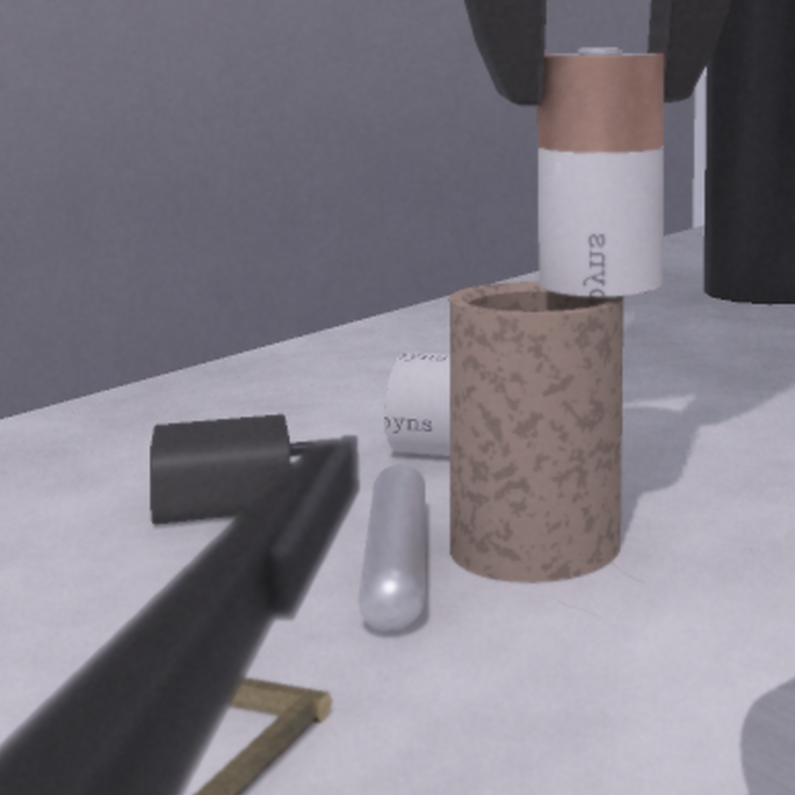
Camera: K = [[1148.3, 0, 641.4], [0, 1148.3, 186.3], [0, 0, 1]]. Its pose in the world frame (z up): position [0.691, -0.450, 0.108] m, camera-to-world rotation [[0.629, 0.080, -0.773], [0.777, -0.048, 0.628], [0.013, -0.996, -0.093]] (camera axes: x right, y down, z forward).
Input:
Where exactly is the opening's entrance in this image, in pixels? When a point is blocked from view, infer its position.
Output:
(537, 296)
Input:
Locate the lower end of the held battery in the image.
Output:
(601, 283)
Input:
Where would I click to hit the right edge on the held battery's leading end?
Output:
(662, 283)
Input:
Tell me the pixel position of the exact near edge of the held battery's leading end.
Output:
(602, 297)
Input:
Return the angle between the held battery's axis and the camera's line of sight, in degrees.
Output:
78
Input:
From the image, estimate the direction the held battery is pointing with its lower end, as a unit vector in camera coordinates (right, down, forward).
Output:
[0.00, 0.99, 0.13]
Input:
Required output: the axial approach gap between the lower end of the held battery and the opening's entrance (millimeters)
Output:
3
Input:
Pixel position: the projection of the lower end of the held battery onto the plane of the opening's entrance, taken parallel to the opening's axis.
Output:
(600, 293)
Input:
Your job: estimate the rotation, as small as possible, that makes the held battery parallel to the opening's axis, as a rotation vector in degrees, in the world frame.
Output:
[-2, -1, 0]
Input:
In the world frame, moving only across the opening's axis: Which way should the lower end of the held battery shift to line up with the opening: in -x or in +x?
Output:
-x
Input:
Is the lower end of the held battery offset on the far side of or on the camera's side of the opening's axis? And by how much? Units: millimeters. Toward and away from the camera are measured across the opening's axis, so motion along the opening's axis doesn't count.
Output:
Can't tell exactly from this view: probably between 2 mm to the far side and 14 mm to the far side. I'd look again from closer, or from another side.
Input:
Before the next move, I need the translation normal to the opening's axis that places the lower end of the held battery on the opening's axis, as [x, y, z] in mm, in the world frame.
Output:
[-5.9, -16.5, 0.0]
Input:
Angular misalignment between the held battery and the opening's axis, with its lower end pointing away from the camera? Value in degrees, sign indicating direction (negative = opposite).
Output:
2
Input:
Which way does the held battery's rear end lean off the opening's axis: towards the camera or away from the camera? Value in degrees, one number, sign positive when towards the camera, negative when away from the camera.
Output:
2
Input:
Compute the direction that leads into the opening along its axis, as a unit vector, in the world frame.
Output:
[0.00, 0.00, -1.00]
